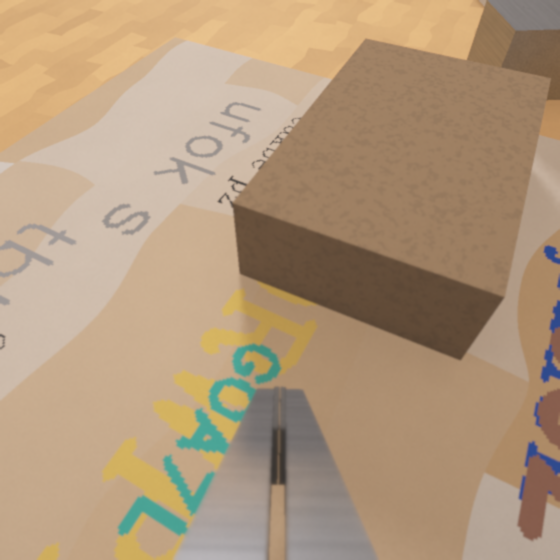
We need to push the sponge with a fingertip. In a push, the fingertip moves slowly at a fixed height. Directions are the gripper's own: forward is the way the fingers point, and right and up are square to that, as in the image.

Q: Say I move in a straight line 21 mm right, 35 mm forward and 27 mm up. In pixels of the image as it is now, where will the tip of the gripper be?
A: [358, 258]

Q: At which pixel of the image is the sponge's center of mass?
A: [404, 170]

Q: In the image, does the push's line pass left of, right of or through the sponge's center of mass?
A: Through it

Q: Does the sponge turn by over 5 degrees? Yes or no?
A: No

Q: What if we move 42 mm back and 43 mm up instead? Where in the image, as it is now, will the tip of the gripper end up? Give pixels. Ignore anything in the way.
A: [282, 257]

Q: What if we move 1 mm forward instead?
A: [279, 409]

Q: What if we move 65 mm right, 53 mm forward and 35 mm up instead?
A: [489, 225]
